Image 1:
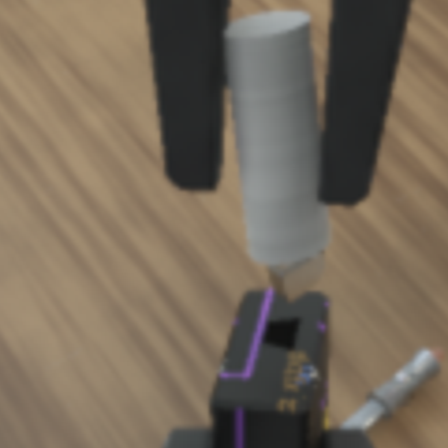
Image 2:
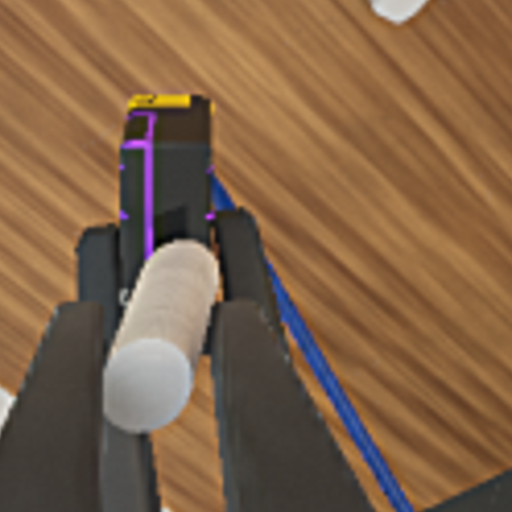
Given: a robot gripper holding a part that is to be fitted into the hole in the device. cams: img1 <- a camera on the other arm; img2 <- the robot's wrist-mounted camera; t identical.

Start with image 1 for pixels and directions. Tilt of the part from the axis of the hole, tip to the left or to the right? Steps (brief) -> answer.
Tip at (295, 291)
30 mm back along its center line: (273, 90)
If it were straight, that would be at (295, 90)
The difference has a component of 22.6 px to the left
At about 7.49 px/mm, that's 22.6 / 7.49 = 3.0 mm
Its rear end leans asin(3.0 / 30) = 6° that way, so its tip points to the right
=> right
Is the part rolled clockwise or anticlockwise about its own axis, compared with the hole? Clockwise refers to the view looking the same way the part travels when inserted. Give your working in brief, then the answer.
Across its tip, its midline runs from (287, 289) to (303, 293)
Matched to the hole, that would run from (285, 291) to (305, 291)
So it's rolled about 32° clockwise
=> clockwise
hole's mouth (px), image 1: (280, 332)
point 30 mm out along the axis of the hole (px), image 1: (279, 140)
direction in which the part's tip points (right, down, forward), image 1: [0.11, 0.90, 0.42]
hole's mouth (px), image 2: (170, 236)
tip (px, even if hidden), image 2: (184, 262)
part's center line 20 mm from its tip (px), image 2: (166, 319)
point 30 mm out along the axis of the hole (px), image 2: (163, 323)
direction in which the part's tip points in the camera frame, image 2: [0.16, -0.26, 0.95]
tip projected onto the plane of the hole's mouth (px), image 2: (185, 242)
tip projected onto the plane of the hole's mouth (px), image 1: (295, 337)
